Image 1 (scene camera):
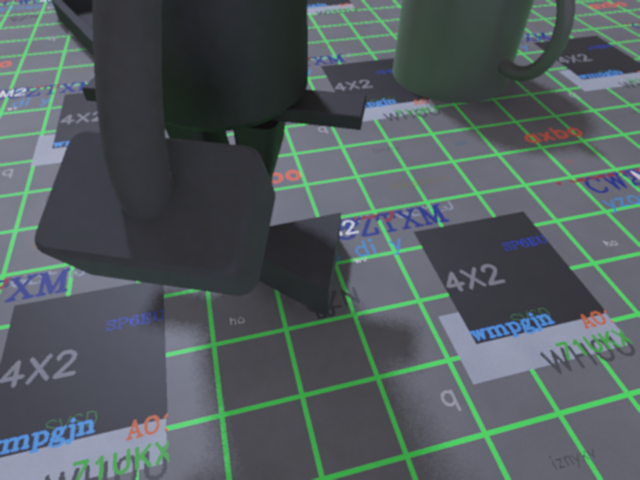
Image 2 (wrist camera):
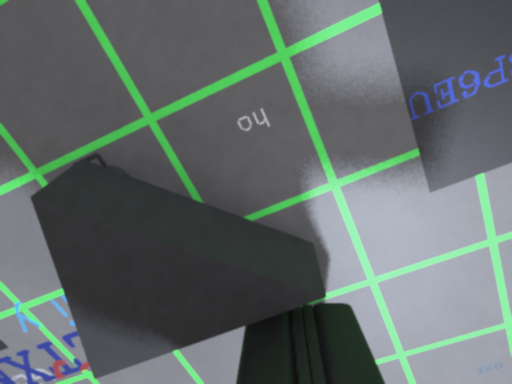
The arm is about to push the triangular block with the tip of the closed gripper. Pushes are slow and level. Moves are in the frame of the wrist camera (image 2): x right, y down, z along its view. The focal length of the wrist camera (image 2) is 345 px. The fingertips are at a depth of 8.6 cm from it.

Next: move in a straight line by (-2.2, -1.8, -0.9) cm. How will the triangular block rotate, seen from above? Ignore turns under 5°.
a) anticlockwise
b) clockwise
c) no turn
a

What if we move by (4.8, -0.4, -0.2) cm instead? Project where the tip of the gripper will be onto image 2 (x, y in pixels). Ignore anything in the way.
(497, 324)
